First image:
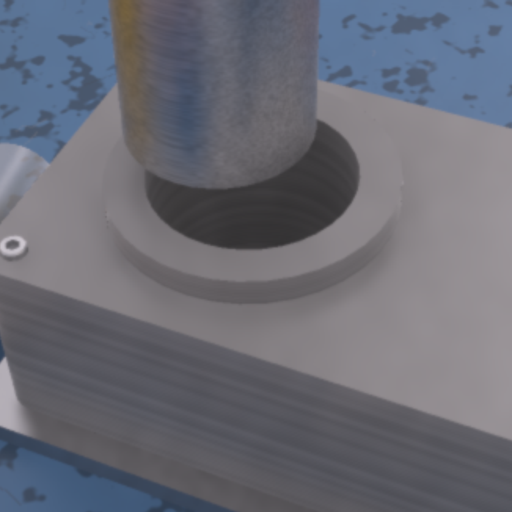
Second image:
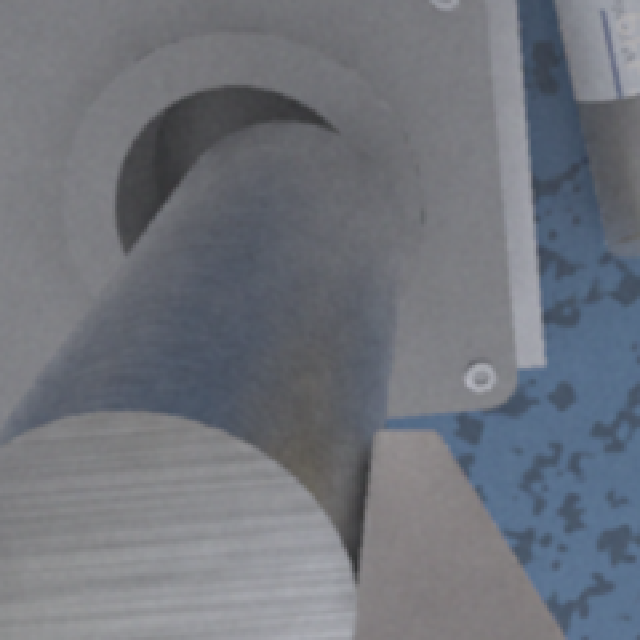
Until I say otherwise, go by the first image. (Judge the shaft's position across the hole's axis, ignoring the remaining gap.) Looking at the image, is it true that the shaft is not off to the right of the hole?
Yes
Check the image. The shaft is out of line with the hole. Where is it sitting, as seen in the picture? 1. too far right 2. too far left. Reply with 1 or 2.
2
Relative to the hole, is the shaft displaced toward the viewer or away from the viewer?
Away from the viewer
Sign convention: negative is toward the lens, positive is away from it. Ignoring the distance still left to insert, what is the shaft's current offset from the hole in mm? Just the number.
5.0
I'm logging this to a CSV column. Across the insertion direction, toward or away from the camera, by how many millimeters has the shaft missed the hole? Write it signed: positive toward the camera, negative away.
-5.0
